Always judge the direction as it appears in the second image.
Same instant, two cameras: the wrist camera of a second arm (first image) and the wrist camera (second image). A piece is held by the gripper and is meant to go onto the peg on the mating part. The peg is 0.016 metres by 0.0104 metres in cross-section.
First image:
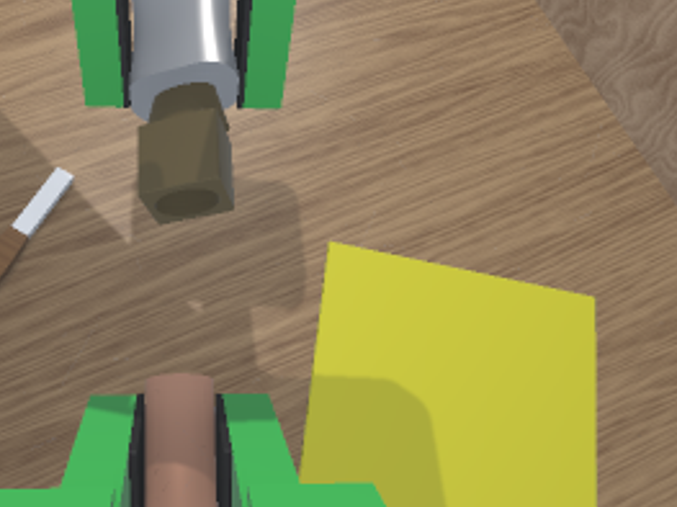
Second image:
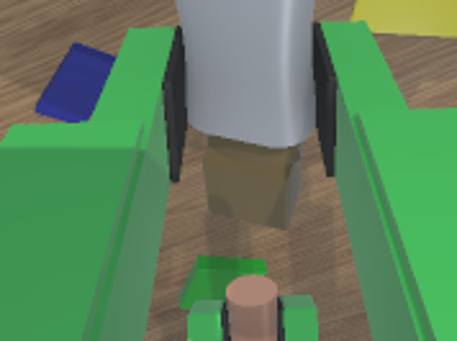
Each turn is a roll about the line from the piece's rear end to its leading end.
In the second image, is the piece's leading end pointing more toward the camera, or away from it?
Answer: Away
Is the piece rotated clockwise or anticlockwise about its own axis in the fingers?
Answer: Clockwise
